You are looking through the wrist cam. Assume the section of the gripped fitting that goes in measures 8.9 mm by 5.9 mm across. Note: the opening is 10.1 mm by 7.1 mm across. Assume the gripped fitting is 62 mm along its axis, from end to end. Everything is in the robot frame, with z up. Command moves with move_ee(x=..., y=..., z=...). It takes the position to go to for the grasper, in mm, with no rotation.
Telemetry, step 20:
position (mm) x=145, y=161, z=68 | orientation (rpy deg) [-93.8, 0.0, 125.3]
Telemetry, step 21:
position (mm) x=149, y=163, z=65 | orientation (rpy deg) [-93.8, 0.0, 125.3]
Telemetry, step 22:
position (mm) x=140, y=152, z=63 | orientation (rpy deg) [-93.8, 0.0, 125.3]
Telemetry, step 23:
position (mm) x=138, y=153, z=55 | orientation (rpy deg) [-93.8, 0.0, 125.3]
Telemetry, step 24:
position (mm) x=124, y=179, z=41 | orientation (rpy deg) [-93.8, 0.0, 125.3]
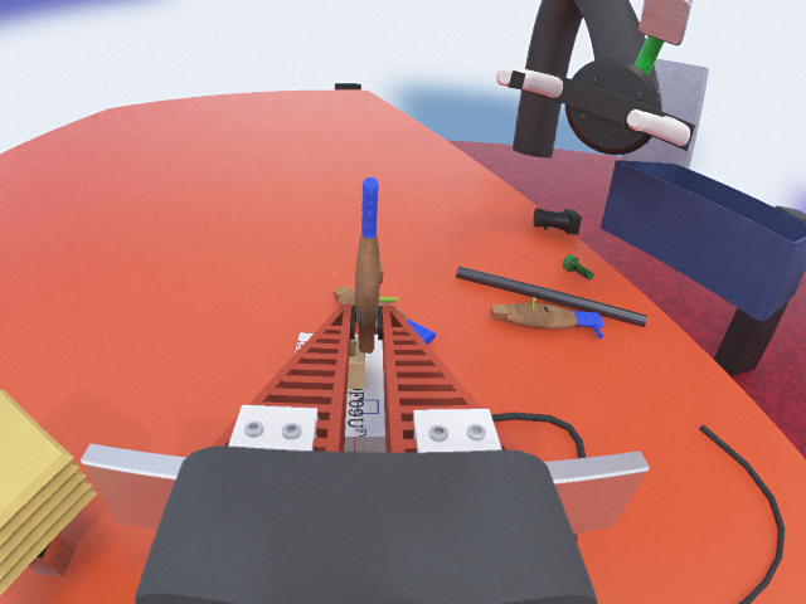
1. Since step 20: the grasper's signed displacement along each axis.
x=-21, y=18, z=-27

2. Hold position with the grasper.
move_ee(x=124, y=179, z=41)
